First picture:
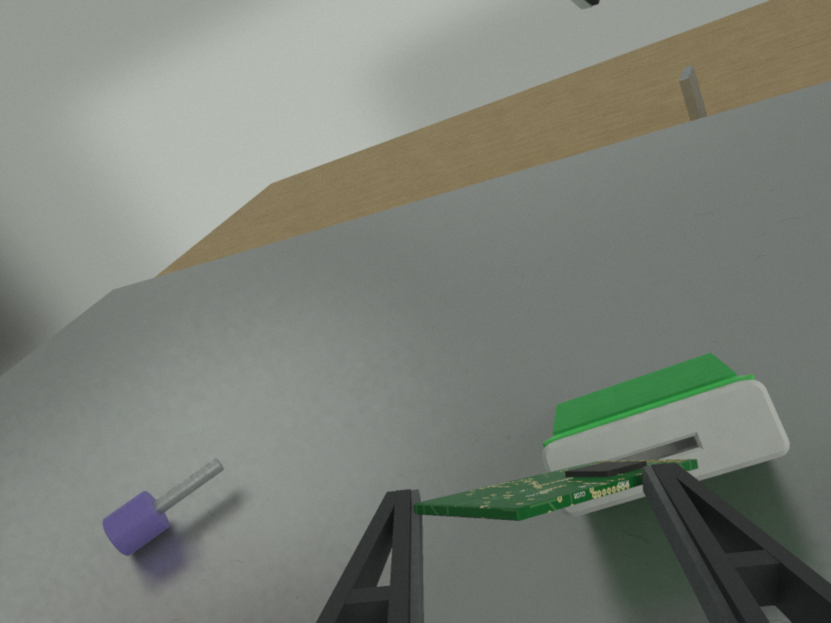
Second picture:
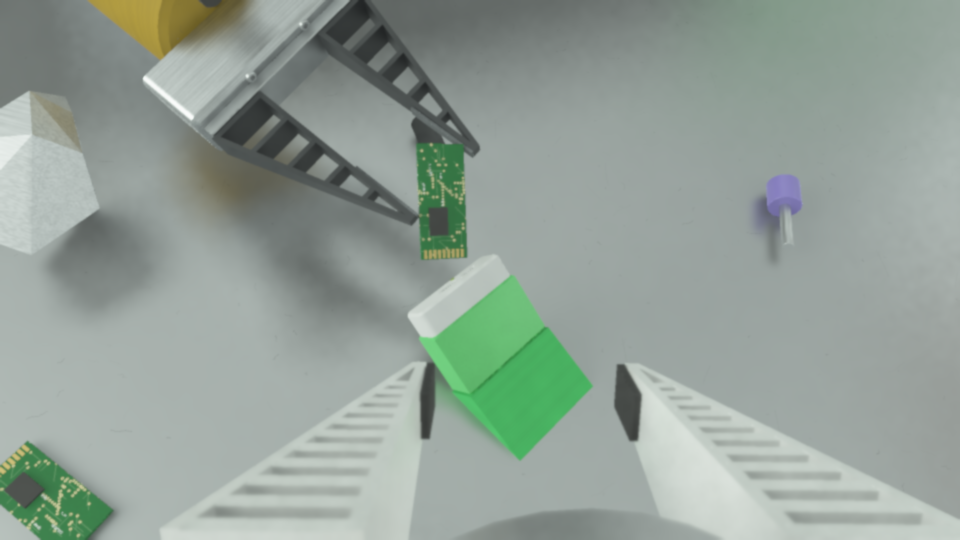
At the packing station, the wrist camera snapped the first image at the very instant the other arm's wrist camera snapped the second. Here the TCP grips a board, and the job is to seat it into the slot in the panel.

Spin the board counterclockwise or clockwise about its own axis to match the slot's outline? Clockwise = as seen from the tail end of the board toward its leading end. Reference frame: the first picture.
Counterclockwise
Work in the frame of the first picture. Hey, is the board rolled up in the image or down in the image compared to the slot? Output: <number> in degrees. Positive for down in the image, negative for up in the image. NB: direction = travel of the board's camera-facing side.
13
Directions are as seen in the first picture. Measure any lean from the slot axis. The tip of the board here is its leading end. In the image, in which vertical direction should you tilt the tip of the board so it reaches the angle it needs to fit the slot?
Down
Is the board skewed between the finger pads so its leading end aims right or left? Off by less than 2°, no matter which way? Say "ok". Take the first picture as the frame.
Right
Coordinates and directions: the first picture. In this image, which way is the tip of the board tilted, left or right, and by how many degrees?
Right, 31 degrees
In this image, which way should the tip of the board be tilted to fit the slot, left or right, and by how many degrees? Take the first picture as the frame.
Left, 31 degrees
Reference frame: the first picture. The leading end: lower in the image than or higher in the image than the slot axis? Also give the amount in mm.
0 mm
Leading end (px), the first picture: (645, 464)
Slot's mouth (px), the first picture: (644, 457)
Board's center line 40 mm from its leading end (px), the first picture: (502, 501)
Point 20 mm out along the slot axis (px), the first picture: (645, 468)
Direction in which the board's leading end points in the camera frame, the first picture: [0.75, 0.02, 0.66]
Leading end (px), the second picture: (444, 258)
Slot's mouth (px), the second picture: (457, 279)
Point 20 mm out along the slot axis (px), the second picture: (432, 240)
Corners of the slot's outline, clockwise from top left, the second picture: (438, 293), (473, 265), (476, 265), (440, 292)
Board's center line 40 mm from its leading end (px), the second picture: (440, 164)
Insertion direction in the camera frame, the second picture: [0.52, 0.83, 0.21]
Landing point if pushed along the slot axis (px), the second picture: (457, 279)
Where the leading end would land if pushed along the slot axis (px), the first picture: (644, 458)
